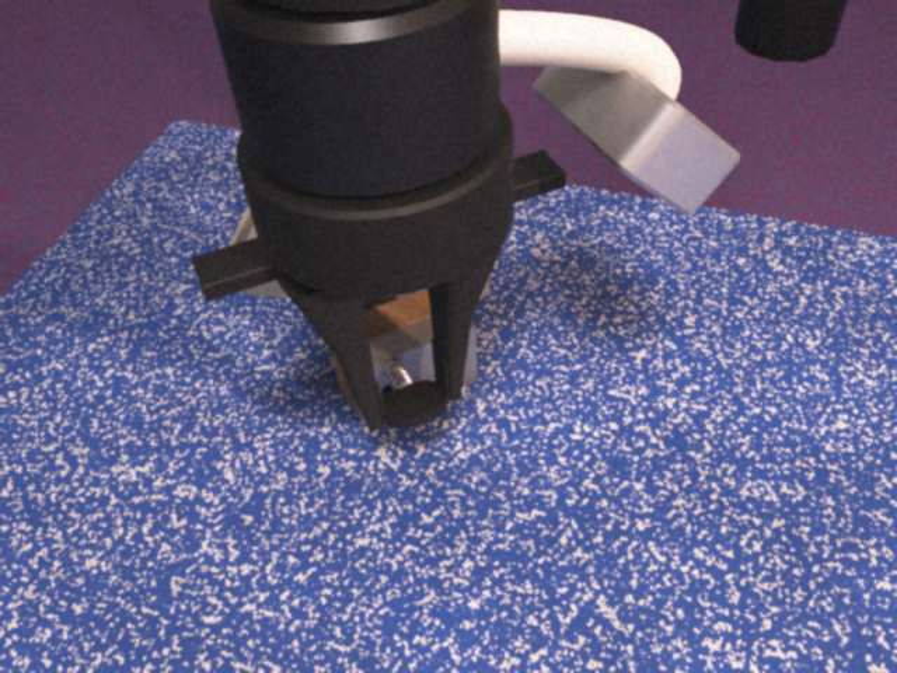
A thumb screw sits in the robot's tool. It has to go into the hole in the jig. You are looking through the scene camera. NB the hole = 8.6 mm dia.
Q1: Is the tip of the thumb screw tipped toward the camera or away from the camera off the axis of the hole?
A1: away
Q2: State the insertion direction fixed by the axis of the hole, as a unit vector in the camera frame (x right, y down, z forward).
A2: [-0.41, -0.65, 0.64]
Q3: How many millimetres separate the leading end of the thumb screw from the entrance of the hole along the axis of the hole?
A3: 0.7 mm
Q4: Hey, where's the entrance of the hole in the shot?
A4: (392, 390)
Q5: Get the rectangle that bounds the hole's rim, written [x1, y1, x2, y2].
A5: [381, 382, 402, 398]
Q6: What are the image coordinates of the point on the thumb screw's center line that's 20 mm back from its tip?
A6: (411, 400)
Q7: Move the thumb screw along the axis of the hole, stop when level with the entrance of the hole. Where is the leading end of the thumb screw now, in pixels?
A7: (392, 367)
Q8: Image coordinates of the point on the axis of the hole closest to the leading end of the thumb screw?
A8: (392, 392)
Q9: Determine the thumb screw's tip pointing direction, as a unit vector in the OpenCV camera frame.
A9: [-0.40, -0.54, 0.74]
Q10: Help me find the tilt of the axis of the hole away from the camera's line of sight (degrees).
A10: 52
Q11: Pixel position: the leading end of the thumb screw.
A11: (392, 369)
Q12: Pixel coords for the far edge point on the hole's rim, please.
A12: (395, 396)
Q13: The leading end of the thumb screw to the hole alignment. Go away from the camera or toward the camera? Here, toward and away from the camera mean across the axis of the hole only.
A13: away
